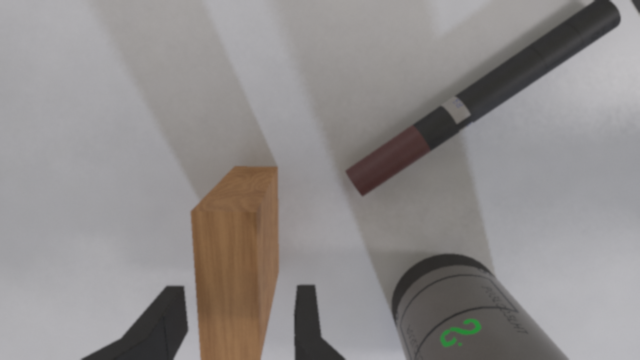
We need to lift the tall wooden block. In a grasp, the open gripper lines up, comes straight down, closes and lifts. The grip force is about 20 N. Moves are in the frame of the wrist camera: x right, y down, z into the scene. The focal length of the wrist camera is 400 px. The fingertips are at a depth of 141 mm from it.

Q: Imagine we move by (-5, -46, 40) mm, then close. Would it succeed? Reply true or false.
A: true

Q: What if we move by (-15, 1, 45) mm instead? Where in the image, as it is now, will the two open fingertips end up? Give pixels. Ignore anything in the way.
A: (186, 278) and (269, 277)
